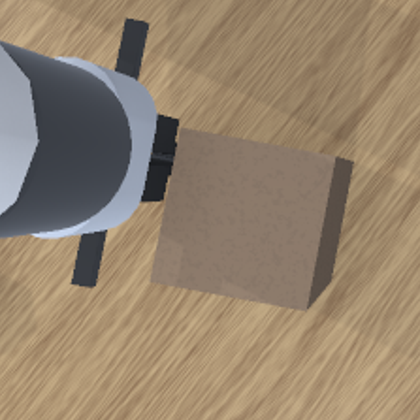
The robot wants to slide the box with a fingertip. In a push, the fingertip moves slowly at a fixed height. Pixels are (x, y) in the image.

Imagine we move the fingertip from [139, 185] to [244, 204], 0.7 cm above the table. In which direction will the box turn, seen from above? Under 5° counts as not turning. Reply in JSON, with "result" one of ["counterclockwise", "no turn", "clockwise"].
{"result": "no turn"}
